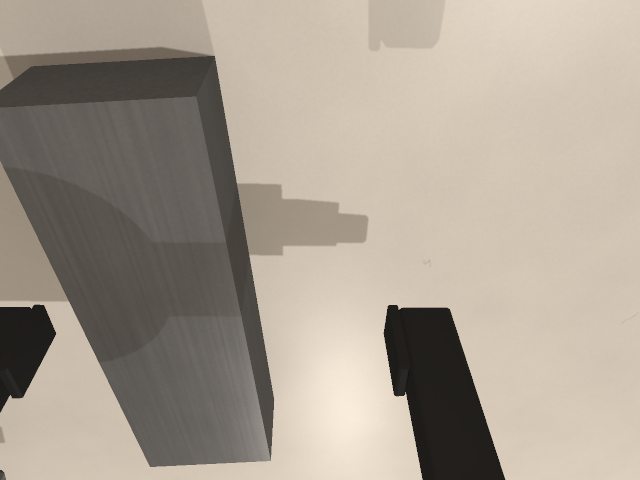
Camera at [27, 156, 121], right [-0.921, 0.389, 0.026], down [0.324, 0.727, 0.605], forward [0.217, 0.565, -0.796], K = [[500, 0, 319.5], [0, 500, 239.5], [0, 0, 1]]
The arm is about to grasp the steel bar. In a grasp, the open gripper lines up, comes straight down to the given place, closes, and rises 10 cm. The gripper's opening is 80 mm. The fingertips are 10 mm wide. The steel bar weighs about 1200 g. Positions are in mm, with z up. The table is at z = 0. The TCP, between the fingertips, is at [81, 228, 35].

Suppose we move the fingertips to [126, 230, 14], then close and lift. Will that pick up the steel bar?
No.

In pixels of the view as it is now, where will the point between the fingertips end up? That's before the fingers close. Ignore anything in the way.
[100, 313]

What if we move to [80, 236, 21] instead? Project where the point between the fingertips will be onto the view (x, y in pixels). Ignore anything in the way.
[245, 295]

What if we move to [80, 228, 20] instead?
[232, 274]

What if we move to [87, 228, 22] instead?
[206, 288]

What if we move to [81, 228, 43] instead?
[215, 343]

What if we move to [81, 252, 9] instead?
[270, 304]

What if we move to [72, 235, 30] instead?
[267, 310]

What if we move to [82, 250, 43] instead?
[256, 394]
